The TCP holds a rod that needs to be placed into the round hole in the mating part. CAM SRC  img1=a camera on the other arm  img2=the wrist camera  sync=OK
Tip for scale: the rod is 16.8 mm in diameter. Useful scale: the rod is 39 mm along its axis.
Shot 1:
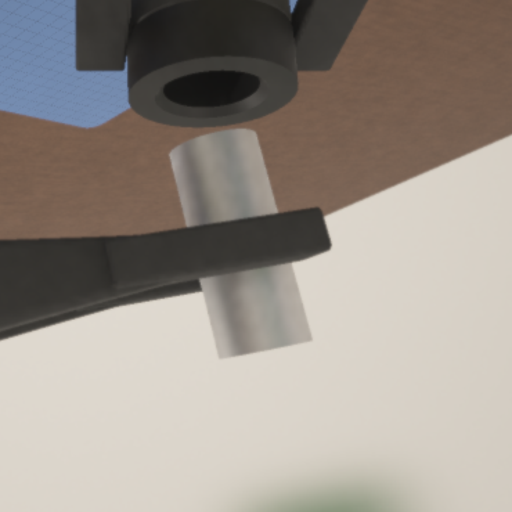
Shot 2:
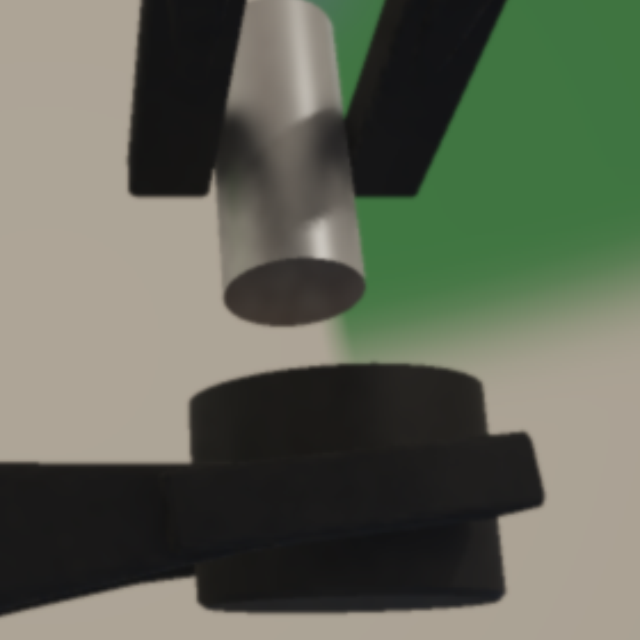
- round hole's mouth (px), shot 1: [211, 95]
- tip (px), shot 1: [212, 145]
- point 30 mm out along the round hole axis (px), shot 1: [221, 239]
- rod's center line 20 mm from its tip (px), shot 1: [238, 246]
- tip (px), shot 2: [293, 293]
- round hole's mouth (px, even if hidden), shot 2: [332, 399]
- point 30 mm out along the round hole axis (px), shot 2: [314, 166]
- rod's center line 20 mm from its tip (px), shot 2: [280, 157]
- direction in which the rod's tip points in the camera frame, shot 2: [-0.01, 0.89, -0.46]
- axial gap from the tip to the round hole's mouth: 12.5 mm
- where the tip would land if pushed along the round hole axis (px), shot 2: [300, 395]
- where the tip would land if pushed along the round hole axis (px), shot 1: [208, 86]
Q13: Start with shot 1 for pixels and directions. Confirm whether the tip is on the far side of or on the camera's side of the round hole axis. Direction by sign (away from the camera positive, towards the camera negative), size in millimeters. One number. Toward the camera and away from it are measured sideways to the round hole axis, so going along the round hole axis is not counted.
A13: -4.8
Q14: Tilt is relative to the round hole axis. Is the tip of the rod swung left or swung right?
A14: It's swung left.
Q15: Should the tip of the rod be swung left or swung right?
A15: It should be swung right.
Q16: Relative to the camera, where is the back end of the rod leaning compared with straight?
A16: Away from the camera
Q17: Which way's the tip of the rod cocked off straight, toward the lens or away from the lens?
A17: Toward
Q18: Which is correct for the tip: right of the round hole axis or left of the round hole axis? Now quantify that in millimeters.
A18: 0.4 mm left
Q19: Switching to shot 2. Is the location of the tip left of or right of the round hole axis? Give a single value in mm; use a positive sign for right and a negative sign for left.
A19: -3.6
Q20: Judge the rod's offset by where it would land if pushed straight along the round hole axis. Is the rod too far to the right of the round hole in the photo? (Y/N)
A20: N
